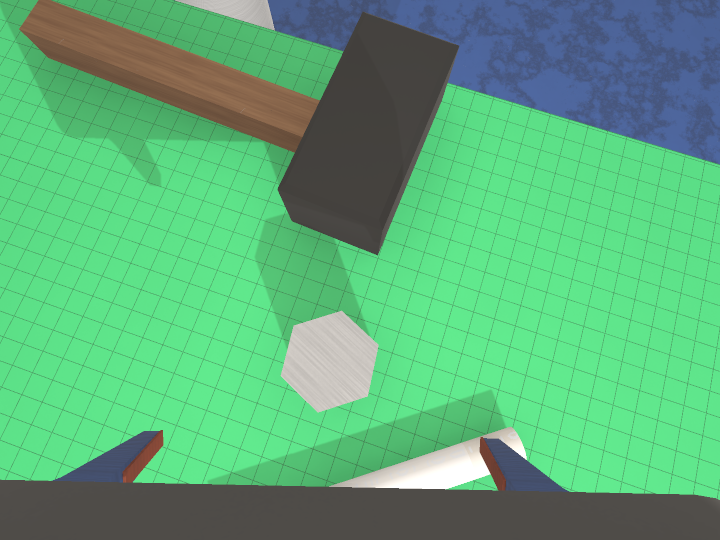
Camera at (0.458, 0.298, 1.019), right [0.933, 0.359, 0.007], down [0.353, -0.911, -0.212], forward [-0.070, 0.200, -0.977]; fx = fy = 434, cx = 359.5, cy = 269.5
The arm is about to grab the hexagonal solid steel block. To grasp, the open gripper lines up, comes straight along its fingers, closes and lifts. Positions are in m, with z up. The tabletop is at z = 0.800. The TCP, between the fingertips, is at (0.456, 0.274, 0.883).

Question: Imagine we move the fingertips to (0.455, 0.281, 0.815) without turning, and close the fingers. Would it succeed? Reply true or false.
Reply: false

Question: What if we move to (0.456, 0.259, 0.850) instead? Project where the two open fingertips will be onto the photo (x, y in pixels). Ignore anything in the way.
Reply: (185, 461) and (442, 467)

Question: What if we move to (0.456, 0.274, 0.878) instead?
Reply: (169, 435) and (475, 441)

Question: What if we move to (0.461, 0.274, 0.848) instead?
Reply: (214, 426) and (464, 431)

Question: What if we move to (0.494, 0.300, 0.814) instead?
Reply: (327, 386) and (533, 391)
